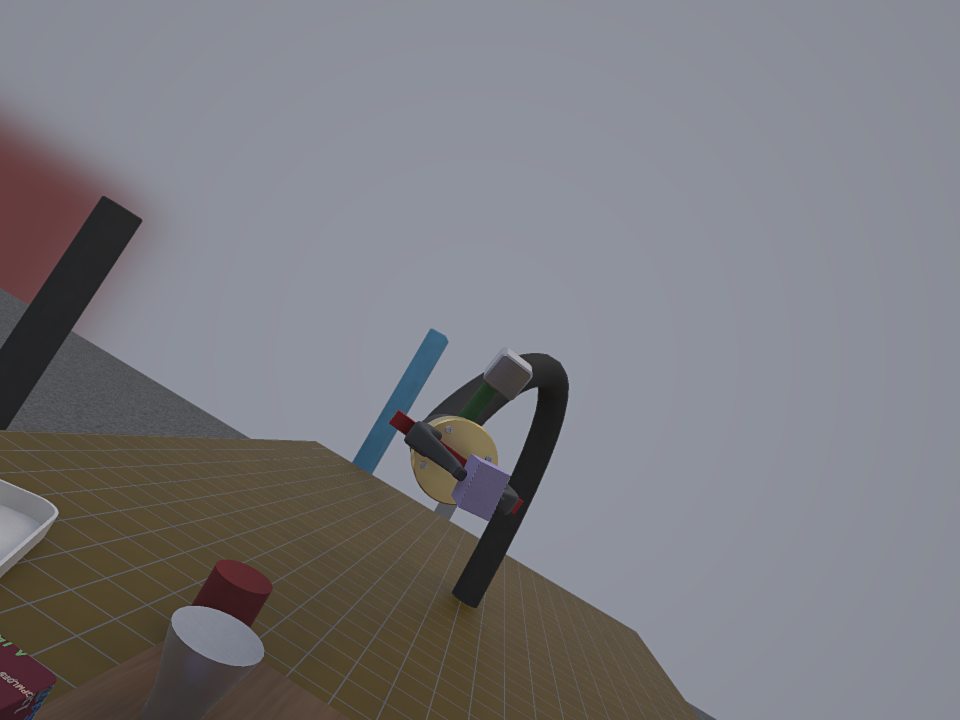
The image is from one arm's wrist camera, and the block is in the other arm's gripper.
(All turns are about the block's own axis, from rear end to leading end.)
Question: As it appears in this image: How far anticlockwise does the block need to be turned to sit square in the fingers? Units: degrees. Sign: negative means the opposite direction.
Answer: -11
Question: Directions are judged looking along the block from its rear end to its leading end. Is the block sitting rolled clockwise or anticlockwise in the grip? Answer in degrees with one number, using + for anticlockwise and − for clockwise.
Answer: -11
